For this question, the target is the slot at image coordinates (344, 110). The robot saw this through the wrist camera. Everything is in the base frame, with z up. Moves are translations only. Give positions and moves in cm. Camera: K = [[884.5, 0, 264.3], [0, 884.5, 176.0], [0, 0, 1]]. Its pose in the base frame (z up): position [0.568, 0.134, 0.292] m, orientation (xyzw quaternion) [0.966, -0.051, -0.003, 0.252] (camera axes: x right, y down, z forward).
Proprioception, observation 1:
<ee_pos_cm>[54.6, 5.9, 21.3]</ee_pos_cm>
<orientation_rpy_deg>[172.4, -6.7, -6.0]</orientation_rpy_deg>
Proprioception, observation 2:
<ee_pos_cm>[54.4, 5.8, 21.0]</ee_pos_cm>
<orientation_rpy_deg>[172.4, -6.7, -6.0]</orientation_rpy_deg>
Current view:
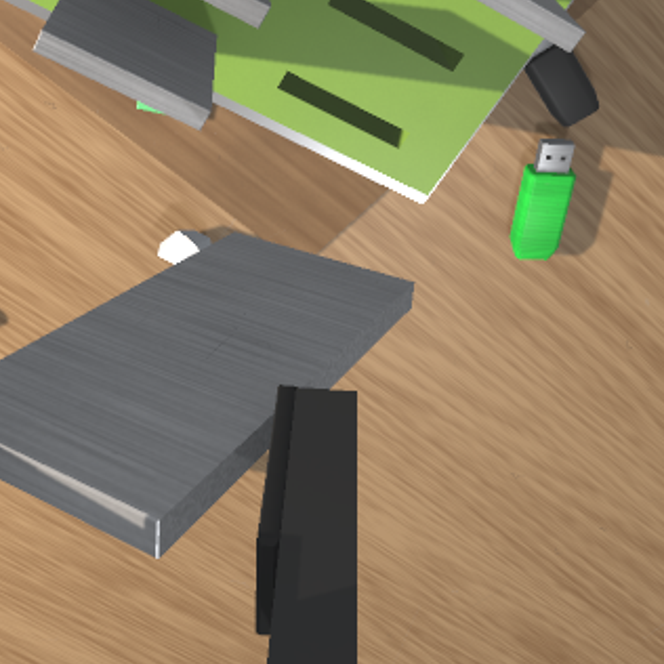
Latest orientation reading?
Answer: [172.4, -6.7, -6.0]
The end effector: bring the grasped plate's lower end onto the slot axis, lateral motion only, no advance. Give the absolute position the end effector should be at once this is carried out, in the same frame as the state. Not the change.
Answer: [55.5, 5.4, 21.0]
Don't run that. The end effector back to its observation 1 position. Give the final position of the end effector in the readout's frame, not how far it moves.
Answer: [54.6, 5.9, 21.3]
